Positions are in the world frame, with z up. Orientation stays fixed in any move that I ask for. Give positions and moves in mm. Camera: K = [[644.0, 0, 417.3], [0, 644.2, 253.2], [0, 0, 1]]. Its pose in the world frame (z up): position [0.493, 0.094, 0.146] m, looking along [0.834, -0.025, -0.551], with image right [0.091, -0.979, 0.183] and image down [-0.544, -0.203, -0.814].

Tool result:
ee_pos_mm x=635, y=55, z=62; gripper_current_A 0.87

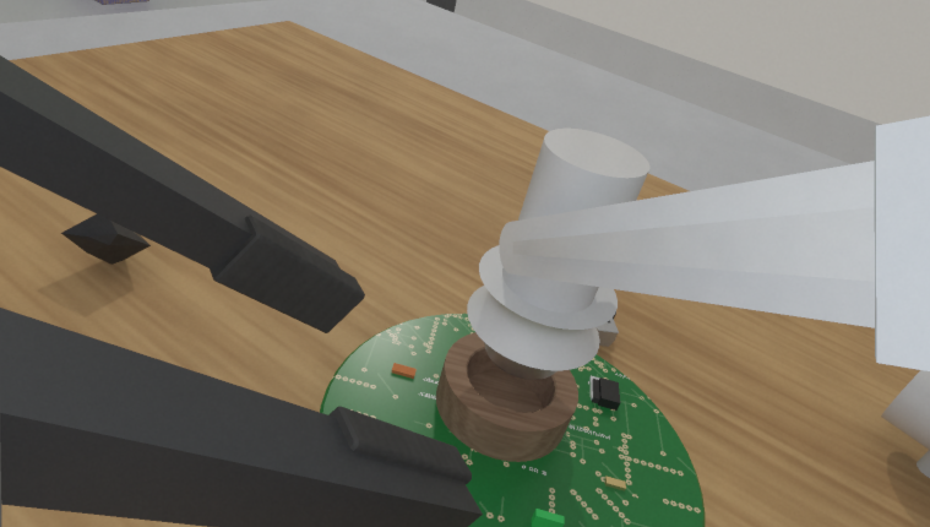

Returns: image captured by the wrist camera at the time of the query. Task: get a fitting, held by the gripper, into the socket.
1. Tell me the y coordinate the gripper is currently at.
55 mm
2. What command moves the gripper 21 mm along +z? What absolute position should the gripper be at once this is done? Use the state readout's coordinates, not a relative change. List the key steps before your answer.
Now at x=635, y=55, z=62
Move by x=0, y=0, z=21
x: 635 + 0 = 635
y: 55 + 0 = 55
z: 62 + 21 = 83
Answer: x=635, y=55, z=83
